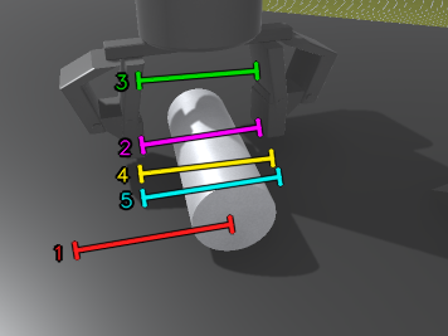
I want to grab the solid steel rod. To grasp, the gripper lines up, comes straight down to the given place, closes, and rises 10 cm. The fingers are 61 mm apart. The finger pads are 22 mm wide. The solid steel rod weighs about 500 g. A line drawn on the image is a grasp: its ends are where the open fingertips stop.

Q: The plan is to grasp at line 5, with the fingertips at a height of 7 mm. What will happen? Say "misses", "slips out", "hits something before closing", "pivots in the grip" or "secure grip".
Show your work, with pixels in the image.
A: Open fingertips: (143, 197) and (279, 176)
Way in: clear.
The fingers overlap it by 24 mm from their tips.
Width at the pads: 31 mm
Once gripped, the pads press on it head-on.
Weight: about 500 g
Center of mass: (211, 157), 10 mm horizontally from the middle of where it's gripped
The pads can hold that.
Answer: secure grip
